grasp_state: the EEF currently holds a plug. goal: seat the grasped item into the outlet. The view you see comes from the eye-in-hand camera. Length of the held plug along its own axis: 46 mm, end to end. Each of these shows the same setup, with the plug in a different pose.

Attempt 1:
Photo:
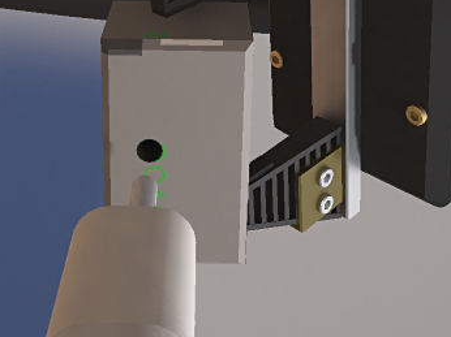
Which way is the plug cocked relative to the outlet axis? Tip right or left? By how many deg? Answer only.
0°
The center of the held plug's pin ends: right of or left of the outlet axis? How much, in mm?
0.0 mm
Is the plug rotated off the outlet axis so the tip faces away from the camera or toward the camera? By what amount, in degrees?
0°
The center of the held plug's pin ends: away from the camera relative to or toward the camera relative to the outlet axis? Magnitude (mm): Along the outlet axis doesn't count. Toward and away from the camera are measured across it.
0.0 mm
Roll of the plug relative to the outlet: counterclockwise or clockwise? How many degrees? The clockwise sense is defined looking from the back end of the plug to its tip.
0°
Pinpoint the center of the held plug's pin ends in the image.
(145, 233)
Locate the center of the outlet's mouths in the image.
(149, 196)

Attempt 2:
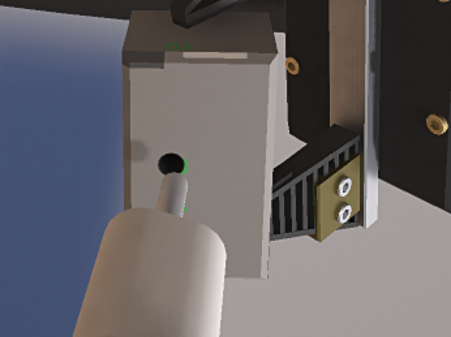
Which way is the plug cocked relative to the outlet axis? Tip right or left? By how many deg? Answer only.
Right, 4°
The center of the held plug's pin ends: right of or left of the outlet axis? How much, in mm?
Left, 1.5 mm
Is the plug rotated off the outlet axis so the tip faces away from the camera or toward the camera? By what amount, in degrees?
Toward, 3°
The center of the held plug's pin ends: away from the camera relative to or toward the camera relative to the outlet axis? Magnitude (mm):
Toward, 2.5 mm
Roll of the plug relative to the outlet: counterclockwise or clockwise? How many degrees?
Clockwise, 15°
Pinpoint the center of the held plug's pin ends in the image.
(161, 225)
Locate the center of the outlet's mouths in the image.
(171, 210)

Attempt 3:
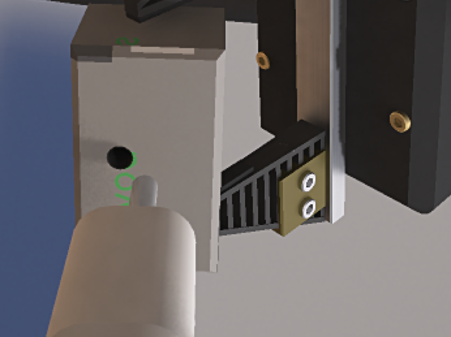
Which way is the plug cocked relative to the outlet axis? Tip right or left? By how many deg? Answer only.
Left, 1°
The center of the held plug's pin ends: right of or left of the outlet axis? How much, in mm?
Right, 5.4 mm
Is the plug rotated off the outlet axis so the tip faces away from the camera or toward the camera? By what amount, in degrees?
Away, 1°
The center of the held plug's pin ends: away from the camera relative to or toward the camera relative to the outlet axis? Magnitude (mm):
Toward, 1.6 mm
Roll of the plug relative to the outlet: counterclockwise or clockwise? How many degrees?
0°
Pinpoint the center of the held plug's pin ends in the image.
(145, 233)
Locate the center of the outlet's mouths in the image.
(120, 203)

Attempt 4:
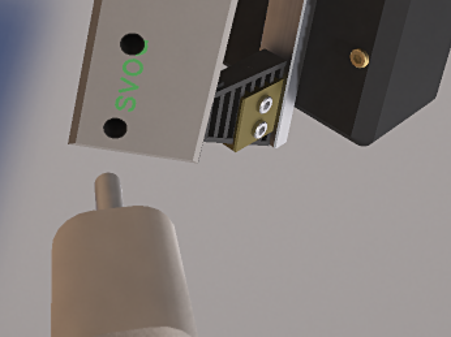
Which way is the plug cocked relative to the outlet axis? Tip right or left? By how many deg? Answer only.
Left, 6°
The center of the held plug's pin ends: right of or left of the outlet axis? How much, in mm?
Left, 0.5 mm
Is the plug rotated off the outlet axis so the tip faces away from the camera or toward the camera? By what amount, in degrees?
Away, 1°
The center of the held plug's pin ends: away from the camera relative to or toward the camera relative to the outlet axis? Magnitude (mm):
Away, 13.4 mm
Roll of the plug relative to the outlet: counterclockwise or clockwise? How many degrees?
Counterclockwise, 12°
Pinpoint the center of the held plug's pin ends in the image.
(109, 229)
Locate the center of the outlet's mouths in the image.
(123, 87)

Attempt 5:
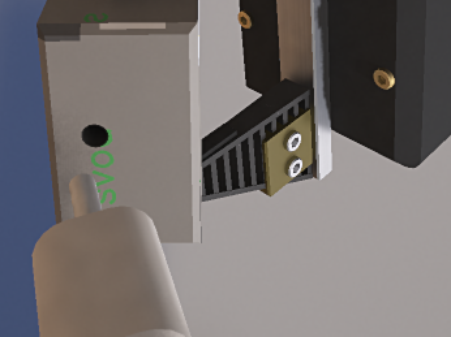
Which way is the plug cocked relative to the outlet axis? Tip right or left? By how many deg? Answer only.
Left, 15°
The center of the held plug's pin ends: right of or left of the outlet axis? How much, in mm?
Right, 0.6 mm
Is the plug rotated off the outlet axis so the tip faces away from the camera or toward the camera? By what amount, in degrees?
Away, 5°
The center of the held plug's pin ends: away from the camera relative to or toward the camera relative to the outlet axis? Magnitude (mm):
Away, 2.7 mm
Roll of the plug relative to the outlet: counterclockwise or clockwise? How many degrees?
Counterclockwise, 7°
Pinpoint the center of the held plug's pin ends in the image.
(92, 228)
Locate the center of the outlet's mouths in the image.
(98, 180)
